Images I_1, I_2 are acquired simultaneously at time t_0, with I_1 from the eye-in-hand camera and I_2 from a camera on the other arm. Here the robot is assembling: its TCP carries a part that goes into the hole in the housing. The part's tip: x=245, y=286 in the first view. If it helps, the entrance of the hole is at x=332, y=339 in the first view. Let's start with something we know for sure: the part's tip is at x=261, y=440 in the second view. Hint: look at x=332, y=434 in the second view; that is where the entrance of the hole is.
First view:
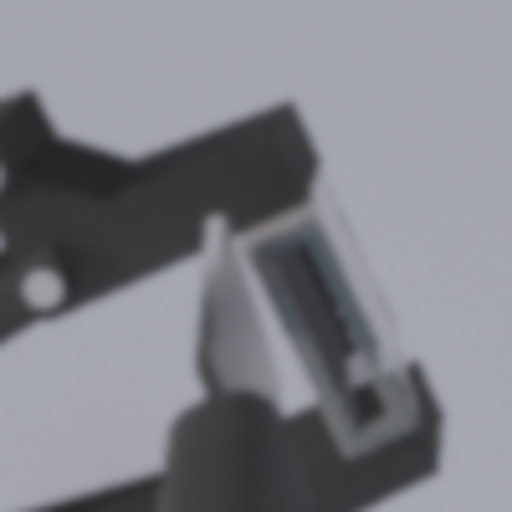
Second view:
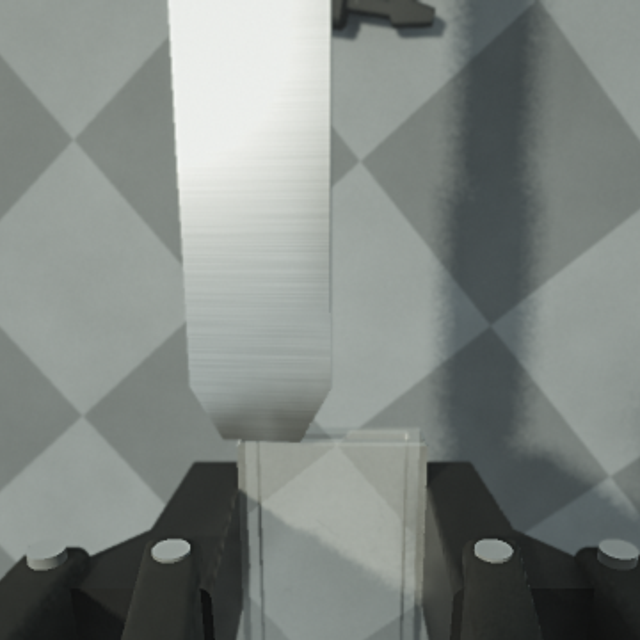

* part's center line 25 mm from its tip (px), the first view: x=244, y=346
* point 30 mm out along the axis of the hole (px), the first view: x=341, y=418
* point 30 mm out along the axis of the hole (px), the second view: x=332, y=235
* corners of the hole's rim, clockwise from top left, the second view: x=259, y=431, x=405, y=431, x=408, y=438, x=256, y=438
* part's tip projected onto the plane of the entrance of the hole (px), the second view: x=262, y=445
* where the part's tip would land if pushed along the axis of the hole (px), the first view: x=245, y=284

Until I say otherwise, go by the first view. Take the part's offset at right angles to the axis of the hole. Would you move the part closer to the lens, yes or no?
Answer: No

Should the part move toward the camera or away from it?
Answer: away

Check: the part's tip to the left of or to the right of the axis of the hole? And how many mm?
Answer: left, 9.7 mm

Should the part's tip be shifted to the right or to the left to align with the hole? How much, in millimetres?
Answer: right, 9.7 mm

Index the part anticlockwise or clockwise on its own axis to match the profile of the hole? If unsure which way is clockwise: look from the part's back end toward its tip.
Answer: anticlockwise

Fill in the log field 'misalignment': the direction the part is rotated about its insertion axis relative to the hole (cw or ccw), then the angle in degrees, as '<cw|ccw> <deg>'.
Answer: cw 8

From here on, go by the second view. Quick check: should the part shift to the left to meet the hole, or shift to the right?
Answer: It should shift to the right.
